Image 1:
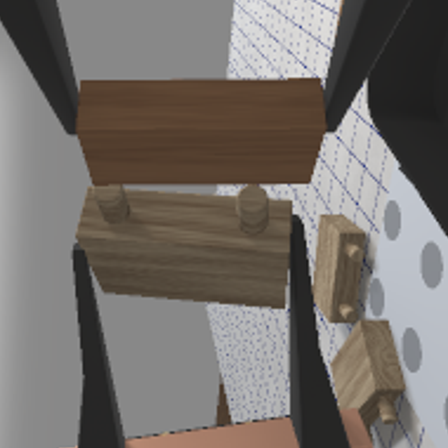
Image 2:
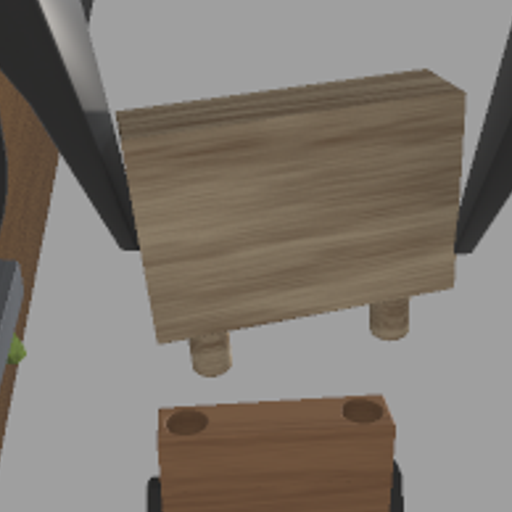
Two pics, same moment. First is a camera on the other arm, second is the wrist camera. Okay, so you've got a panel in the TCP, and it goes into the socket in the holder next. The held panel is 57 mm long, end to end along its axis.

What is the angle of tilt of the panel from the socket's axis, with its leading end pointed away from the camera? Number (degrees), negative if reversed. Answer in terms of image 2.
5
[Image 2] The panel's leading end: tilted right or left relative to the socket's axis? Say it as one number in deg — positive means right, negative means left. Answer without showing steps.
4
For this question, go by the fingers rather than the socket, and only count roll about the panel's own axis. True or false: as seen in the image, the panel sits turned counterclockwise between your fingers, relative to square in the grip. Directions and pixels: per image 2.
True
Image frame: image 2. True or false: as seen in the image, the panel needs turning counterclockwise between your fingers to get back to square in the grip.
False
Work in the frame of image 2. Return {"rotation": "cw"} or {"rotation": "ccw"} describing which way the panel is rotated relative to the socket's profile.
{"rotation": "ccw"}
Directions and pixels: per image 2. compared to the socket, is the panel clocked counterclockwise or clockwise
counterclockwise
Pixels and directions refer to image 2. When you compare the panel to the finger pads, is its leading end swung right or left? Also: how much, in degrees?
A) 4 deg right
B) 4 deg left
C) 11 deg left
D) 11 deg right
A
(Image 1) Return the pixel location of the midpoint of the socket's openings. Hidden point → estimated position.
(201, 162)
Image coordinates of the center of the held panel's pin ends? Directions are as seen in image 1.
(178, 192)
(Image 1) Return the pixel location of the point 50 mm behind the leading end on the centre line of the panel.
(194, 269)
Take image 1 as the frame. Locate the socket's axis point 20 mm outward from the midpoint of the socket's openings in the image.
(201, 197)
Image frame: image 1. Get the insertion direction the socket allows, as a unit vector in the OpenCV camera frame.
[-0.02, -0.47, -0.88]
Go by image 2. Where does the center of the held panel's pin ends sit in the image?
(303, 348)
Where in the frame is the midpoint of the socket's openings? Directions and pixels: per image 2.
(275, 416)
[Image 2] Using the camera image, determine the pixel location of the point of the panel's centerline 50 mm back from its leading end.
(290, 137)
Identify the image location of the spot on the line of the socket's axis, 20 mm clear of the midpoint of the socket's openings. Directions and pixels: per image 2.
(275, 342)
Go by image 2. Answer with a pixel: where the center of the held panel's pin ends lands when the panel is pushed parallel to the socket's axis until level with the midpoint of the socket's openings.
(301, 412)
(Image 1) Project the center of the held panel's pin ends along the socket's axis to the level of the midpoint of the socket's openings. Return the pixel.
(176, 161)
